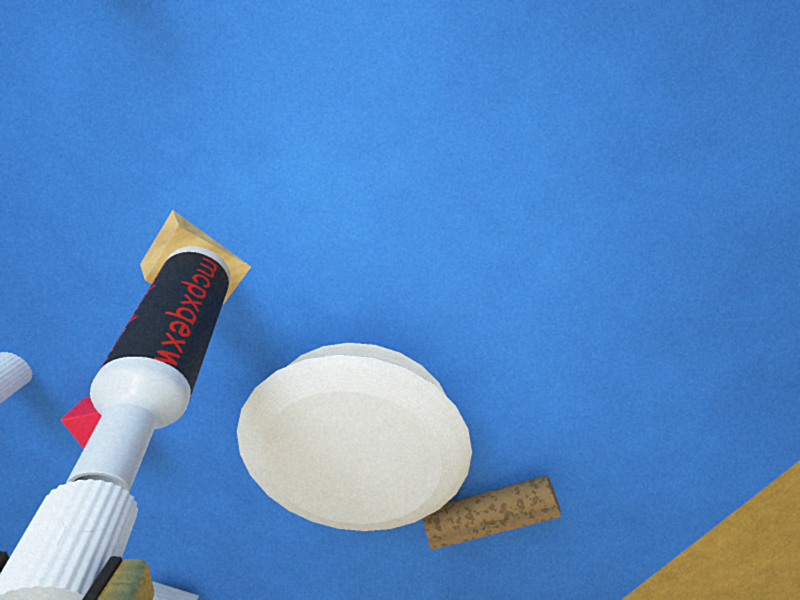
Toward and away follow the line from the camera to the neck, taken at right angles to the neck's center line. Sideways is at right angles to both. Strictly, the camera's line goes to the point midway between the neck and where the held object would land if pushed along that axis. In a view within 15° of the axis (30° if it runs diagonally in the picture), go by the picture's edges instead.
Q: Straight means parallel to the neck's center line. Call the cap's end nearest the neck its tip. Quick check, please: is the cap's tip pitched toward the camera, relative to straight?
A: No
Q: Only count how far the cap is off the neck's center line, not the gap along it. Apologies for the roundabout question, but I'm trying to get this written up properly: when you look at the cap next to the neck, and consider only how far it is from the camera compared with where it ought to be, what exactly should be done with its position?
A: Move it closer to the camera
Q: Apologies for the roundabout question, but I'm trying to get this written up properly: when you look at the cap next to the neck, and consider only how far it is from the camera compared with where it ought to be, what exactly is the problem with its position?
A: It's too far from the camera
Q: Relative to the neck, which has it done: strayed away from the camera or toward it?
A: away
